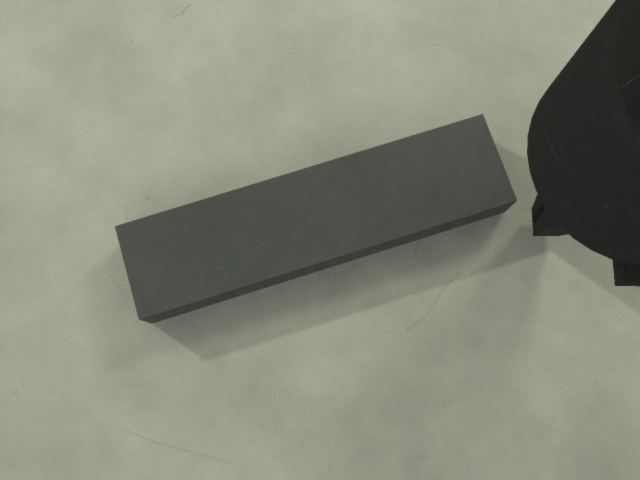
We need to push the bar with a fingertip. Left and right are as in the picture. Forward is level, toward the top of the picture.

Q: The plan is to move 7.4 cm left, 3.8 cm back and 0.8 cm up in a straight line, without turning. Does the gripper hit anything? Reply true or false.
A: false
